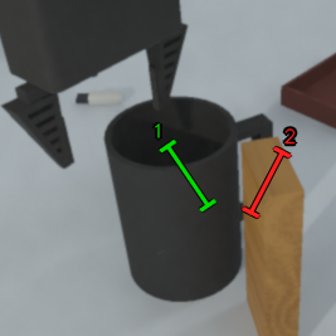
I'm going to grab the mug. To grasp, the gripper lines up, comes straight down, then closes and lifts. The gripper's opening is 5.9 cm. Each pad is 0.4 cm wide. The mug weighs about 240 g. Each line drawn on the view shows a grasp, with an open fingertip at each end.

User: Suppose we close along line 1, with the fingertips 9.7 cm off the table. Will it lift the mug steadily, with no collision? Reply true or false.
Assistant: true
